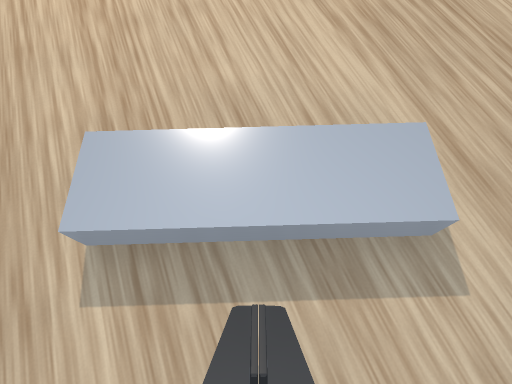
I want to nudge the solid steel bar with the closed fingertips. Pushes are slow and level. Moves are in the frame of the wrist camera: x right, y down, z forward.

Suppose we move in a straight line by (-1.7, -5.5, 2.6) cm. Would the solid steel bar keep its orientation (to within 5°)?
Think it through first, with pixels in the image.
The push goes from (258, 314) to (210, 136).
In the image, it goes mostly up.
The center of mass is at (257, 183).
The push's line passes left of the center of mass.
Pushing up, left of the center of mass, turns it clockwise.
Answer: No.

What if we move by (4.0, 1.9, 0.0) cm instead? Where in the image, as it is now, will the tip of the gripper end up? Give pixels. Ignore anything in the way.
(399, 380)

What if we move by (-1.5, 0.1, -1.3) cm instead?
(194, 340)
